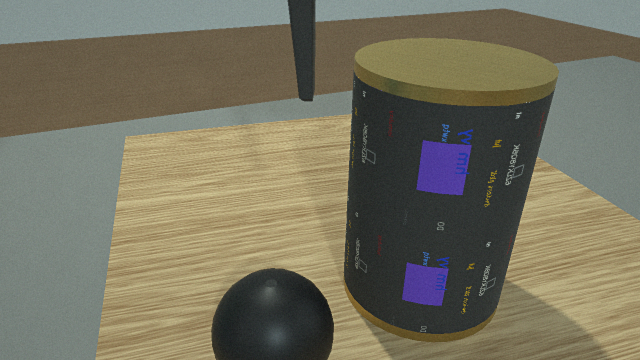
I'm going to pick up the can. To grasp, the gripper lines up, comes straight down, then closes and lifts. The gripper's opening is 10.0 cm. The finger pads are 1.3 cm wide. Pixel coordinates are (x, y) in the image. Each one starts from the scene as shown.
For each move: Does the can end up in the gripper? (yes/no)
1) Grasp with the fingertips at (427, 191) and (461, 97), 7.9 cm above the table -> yes
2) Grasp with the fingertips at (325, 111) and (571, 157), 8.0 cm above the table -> yes
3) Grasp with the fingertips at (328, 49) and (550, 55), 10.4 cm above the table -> no
